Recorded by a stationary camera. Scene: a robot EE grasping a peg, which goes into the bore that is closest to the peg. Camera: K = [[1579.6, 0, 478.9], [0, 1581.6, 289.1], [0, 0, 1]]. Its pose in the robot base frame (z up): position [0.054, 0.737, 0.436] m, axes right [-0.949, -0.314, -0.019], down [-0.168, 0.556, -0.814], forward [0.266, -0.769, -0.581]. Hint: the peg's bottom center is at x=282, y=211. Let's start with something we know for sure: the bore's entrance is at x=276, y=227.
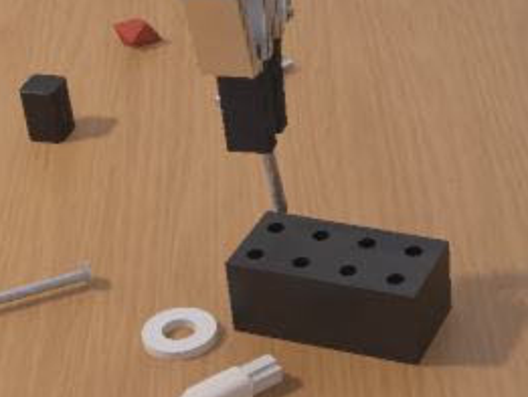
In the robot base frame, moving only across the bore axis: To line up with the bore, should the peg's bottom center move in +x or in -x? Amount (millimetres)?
+x, 3 mm
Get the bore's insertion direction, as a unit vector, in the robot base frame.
[0.00, 0.00, -1.00]
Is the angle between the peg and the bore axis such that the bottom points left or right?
Right
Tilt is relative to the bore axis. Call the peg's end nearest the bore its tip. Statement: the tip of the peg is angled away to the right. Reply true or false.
true
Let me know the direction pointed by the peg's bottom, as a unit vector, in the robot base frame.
[-0.02, -0.19, -0.98]
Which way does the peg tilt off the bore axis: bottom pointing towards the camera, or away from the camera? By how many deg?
Away, 9°
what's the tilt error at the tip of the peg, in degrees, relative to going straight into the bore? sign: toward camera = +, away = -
-9°
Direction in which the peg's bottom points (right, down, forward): [0.09, 0.70, 0.71]
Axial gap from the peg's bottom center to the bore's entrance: 8 mm
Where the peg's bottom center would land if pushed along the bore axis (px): x=283, y=226
